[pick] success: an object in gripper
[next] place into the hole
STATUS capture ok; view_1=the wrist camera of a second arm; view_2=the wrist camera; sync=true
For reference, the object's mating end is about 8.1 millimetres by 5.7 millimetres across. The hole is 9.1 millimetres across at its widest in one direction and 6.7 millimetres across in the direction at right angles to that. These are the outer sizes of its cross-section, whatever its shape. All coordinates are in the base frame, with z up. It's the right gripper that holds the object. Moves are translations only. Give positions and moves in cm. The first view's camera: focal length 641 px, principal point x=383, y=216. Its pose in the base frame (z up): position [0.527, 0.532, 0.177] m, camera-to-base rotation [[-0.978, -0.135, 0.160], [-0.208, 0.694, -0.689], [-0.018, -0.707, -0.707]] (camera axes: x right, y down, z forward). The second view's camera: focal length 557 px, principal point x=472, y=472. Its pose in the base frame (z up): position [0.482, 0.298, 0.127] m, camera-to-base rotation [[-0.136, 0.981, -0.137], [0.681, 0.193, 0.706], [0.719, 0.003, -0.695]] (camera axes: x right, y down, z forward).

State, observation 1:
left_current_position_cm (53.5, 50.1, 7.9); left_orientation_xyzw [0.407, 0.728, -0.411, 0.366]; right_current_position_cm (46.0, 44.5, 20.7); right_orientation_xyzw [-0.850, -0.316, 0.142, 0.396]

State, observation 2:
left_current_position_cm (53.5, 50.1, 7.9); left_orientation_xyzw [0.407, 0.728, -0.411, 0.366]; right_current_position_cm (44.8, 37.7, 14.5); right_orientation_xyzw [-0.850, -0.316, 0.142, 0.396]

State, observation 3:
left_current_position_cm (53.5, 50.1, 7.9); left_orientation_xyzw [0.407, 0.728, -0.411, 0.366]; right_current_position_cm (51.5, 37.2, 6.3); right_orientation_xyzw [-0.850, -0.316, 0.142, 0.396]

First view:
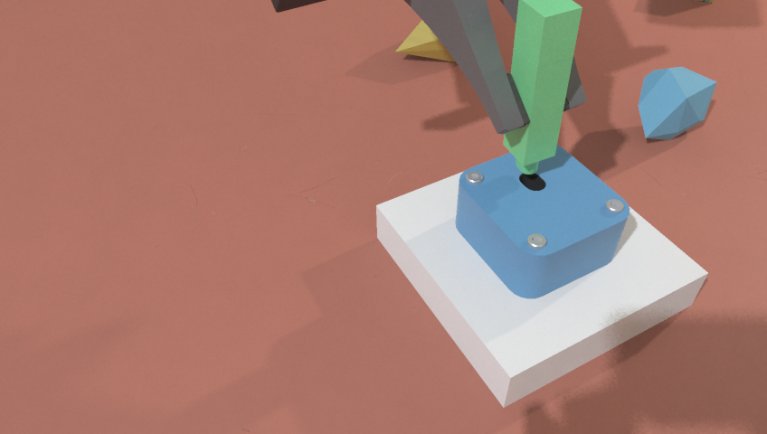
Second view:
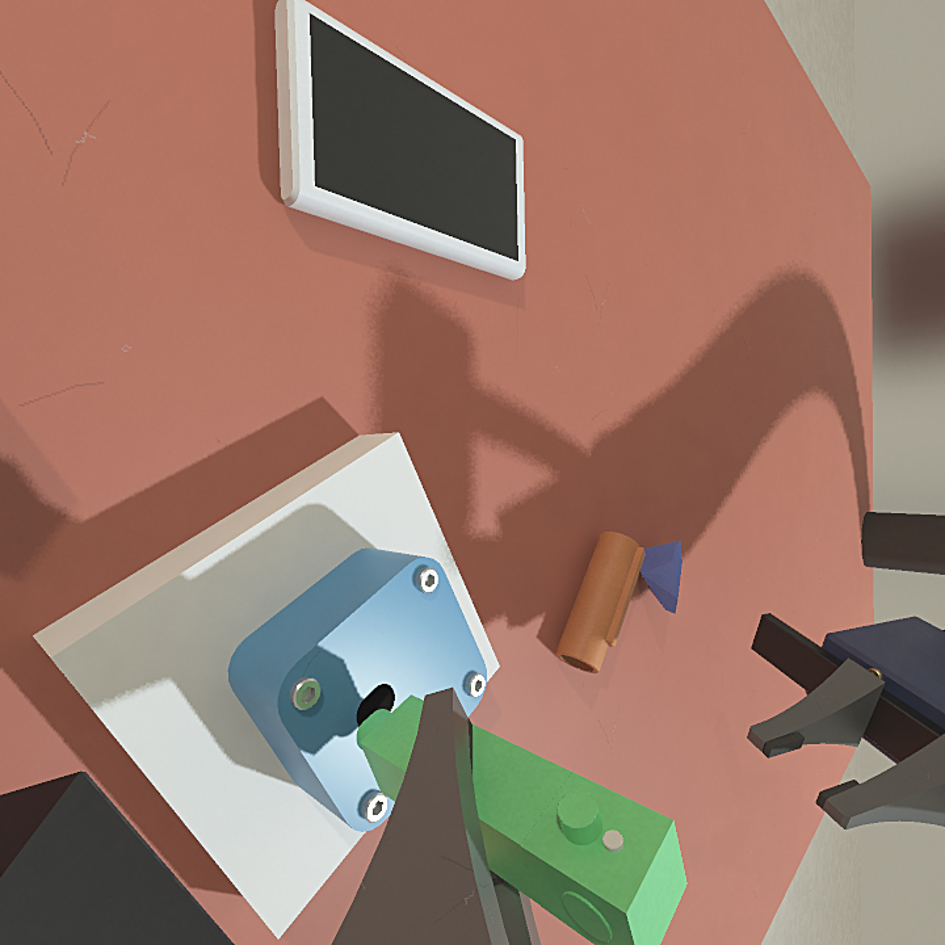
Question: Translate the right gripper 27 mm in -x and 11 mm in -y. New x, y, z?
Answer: (48.8, 36.1, 6.3)

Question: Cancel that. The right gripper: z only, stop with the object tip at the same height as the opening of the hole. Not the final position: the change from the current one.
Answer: (0.0, 0.0, -0.3)
